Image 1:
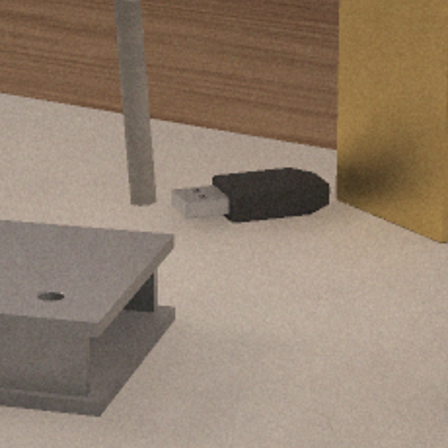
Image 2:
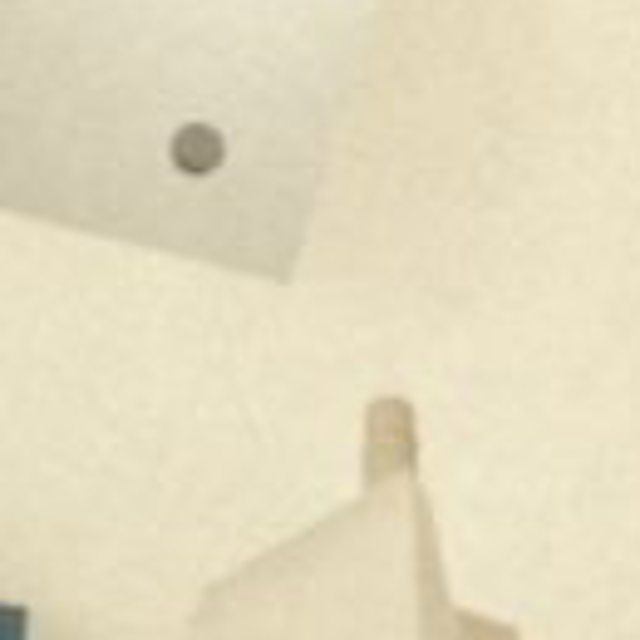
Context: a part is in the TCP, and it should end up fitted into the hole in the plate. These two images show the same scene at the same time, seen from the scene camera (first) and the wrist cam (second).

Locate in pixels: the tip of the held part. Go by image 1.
(143, 202)

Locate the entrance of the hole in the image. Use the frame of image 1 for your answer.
(51, 295)

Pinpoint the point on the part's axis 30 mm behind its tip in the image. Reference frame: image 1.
(131, 54)

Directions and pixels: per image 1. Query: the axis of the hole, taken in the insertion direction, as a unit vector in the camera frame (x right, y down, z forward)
[0.03, 0.94, 0.33]

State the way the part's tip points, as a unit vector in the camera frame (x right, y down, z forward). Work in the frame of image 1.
[0.09, 0.96, 0.28]

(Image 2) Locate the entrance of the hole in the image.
(197, 150)

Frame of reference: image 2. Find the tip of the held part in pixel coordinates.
(390, 419)

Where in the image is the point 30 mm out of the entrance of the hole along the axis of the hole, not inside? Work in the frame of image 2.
(179, 234)

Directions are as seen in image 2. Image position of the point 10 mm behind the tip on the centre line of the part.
(390, 460)

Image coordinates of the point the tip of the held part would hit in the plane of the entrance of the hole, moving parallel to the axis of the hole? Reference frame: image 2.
(374, 319)

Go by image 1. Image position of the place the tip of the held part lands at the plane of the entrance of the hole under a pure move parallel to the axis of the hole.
(145, 329)

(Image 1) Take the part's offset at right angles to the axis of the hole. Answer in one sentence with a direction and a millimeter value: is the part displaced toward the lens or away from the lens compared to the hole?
It is displaced 20.8 mm toward the lens.

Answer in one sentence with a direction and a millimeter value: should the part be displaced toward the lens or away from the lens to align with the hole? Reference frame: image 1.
It should be displaced 20.8 mm away from the lens.

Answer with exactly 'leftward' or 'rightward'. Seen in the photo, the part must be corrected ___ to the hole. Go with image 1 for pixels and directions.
leftward

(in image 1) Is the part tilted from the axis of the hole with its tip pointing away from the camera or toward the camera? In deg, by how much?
Toward, 2.6 degrees

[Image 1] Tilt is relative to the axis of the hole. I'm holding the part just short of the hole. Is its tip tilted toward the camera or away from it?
Toward the camera.

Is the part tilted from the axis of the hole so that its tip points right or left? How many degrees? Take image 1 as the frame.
Right, 3.9 degrees
